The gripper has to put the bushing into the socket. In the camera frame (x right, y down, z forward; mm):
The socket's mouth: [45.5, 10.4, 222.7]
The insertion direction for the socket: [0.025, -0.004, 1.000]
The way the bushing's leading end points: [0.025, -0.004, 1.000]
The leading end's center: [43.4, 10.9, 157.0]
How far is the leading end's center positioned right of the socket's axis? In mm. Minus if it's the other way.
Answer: 0

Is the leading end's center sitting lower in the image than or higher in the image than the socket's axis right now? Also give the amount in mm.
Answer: 0 mm

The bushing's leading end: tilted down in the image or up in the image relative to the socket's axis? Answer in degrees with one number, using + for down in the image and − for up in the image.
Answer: 0
